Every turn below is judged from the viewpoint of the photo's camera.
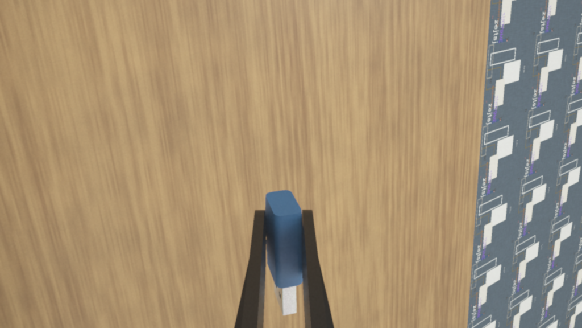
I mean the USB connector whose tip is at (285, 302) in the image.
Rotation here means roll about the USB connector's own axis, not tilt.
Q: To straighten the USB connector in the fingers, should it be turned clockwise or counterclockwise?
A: clockwise
